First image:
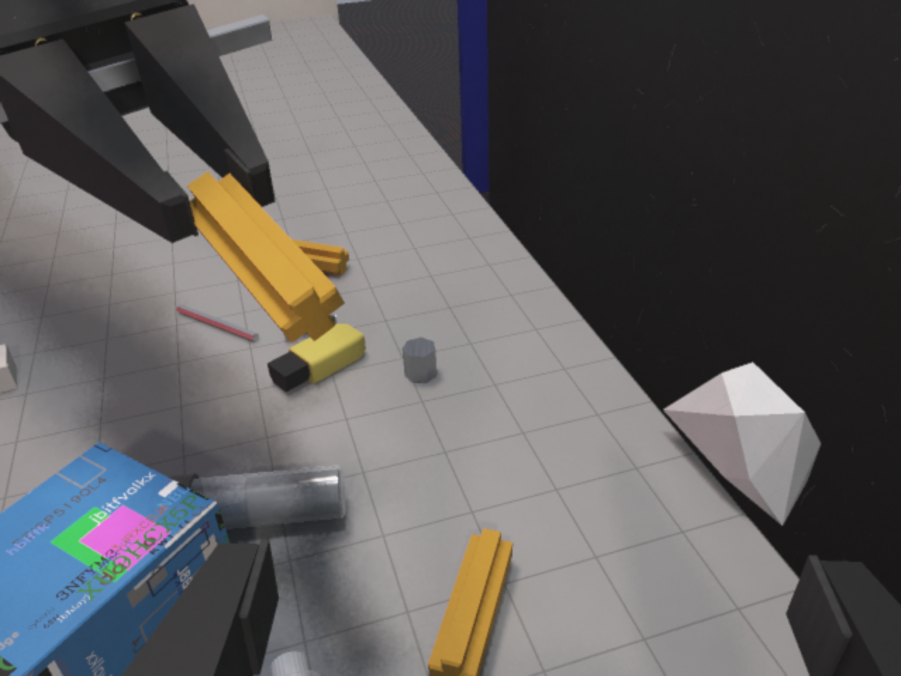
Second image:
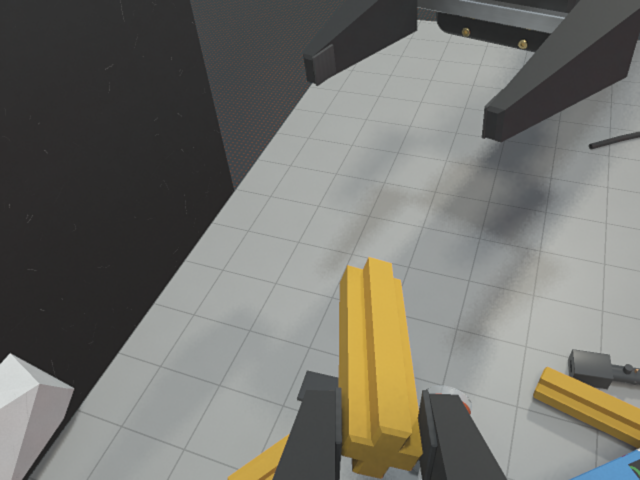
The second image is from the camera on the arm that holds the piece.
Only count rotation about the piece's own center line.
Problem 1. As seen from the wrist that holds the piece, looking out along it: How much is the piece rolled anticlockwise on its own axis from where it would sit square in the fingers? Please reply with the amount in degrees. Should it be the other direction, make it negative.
-17
